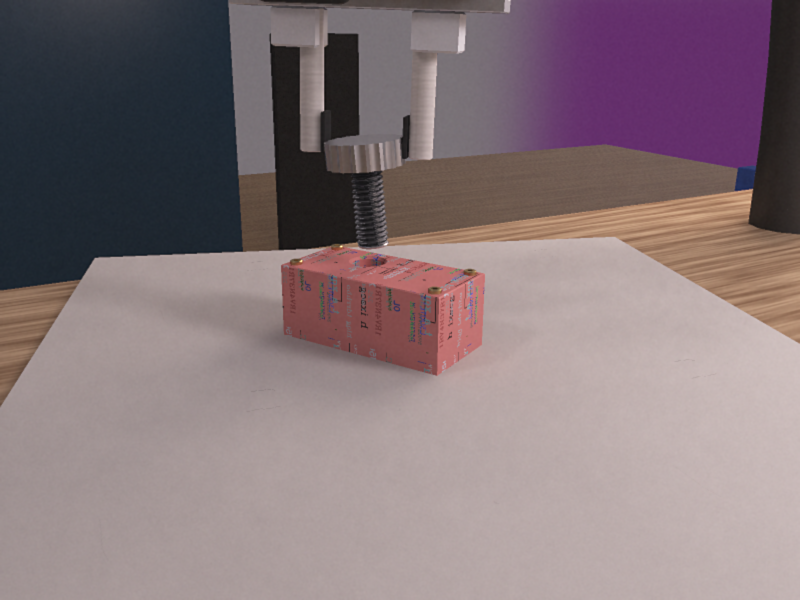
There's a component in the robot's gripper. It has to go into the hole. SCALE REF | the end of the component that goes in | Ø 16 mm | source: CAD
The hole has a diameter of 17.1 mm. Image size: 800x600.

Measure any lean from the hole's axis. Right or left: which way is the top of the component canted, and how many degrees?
Left, 4.9 degrees
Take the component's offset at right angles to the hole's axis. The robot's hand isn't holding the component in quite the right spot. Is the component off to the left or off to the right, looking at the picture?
It's off to the right.
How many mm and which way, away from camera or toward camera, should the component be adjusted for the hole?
5.4 mm away from the camera.
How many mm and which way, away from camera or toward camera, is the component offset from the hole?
5.4 mm toward the camera.
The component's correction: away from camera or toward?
Away from the camera.
